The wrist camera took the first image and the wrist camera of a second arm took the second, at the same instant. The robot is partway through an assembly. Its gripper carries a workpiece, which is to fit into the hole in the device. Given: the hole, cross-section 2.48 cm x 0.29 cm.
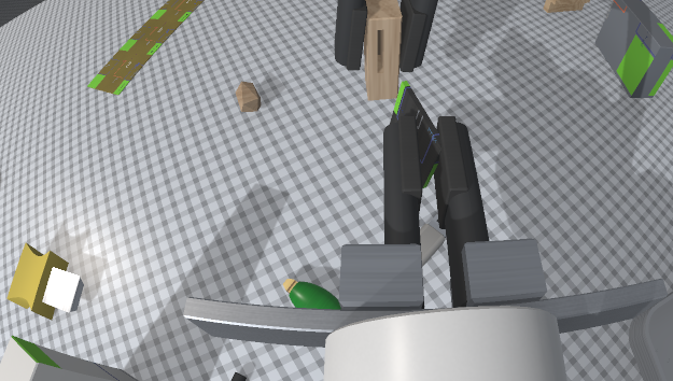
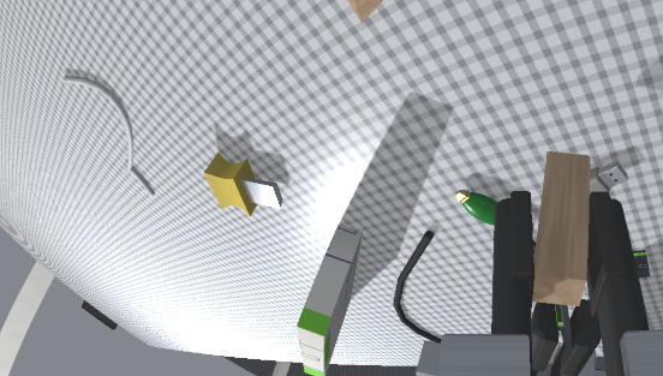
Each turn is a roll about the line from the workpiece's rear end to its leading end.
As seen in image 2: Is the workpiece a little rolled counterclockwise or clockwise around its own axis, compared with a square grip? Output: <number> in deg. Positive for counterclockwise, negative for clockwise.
+11
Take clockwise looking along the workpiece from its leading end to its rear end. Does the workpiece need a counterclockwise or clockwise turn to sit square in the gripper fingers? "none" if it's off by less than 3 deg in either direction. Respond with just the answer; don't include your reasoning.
clockwise
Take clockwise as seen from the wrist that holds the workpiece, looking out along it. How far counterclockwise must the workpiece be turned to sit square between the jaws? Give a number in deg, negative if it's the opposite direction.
+11
